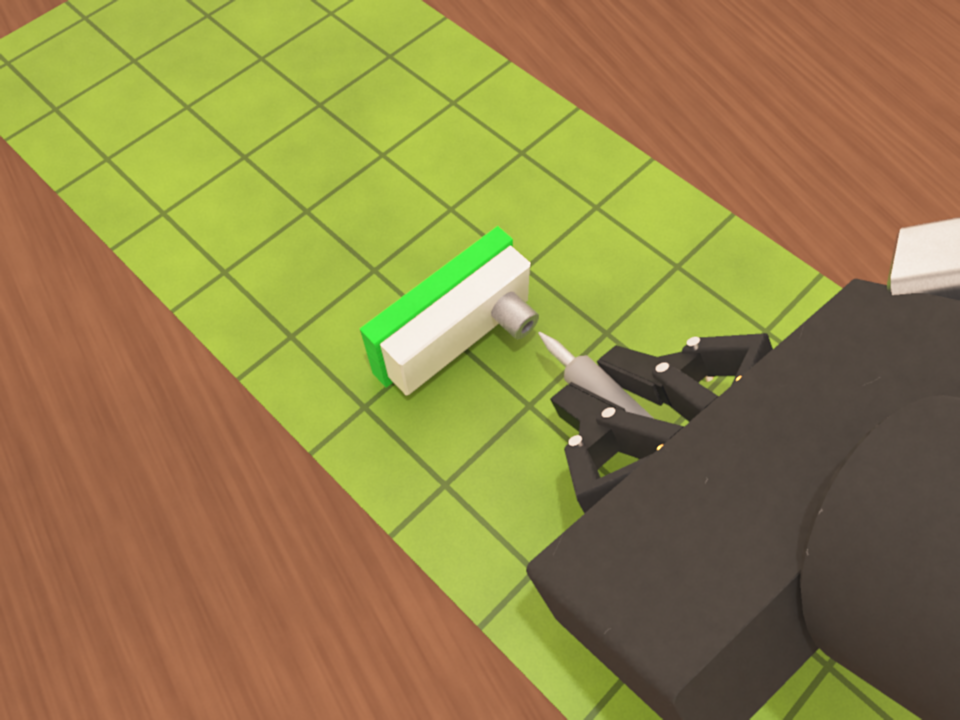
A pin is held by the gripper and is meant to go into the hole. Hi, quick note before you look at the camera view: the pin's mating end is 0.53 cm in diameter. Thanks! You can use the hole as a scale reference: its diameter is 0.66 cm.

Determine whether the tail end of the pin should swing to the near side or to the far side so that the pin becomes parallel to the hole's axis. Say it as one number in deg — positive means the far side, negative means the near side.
2.1
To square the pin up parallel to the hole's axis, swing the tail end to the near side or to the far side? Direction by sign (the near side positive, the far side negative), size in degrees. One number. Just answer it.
-2.1
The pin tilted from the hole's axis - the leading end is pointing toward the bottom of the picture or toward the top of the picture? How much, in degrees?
1.2° up
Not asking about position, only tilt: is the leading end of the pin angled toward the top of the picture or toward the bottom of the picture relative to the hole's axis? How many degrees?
1.2° up
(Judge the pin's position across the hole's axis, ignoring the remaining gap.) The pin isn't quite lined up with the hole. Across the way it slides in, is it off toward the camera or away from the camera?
toward
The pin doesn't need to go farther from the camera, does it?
Yes, it does.
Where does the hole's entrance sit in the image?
[527, 326]
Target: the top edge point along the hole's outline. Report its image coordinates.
[533, 320]
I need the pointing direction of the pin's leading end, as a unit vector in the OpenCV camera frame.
[-0.64, -0.65, 0.40]
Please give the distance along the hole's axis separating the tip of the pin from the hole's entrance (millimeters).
7.6
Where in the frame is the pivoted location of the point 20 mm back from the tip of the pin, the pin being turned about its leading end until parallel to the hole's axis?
[576, 366]
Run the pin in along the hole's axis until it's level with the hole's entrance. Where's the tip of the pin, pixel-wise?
[525, 320]
